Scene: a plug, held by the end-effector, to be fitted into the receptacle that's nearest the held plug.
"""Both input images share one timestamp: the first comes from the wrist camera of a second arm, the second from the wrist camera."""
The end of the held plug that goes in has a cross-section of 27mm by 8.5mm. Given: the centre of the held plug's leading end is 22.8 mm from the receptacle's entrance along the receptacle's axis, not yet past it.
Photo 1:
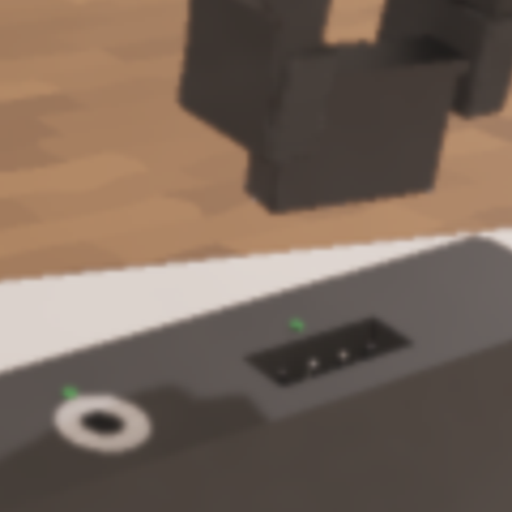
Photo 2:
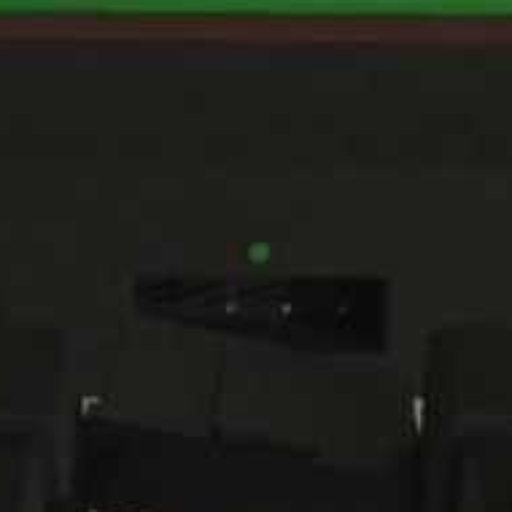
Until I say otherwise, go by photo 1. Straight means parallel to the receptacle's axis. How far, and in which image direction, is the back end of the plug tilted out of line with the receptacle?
3° to the left

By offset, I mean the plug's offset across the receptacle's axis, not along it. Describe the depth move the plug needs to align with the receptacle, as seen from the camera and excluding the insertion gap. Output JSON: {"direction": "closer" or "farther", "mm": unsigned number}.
{"direction": "closer", "mm": 3.3}

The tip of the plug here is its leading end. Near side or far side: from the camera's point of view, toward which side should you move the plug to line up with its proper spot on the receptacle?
Near side

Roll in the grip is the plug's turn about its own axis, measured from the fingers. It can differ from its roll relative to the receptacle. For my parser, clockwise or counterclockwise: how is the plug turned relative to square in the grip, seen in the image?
clockwise

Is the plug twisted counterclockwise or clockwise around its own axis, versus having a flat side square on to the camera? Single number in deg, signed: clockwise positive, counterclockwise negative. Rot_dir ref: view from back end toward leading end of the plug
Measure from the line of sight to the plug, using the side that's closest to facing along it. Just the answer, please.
-35

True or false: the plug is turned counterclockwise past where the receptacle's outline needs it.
False
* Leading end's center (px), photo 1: (339, 191)
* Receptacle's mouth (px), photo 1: (330, 350)
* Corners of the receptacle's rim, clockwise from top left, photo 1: (239, 357), (375, 315), (417, 344), (281, 388)
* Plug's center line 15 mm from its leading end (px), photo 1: (357, 88)
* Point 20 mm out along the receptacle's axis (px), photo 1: (359, 226)
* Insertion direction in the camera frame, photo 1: [-0.12, 0.77, 0.63]
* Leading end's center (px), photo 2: (259, 382)
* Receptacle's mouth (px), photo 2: (258, 315)
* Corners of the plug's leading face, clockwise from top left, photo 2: (122, 308), (415, 374), (390, 452), (104, 390)
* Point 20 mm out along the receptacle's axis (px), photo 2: (258, 414)
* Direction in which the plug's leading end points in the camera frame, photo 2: [0.03, -0.49, 0.87]
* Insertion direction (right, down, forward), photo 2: [-0.01, -0.51, 0.86]
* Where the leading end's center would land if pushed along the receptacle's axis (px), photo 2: (259, 271)
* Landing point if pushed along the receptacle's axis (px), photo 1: (307, 334)

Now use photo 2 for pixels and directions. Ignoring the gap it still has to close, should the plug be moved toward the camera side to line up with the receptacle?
No

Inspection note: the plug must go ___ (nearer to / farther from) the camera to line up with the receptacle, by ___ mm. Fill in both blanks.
Farther from, 5.1 mm
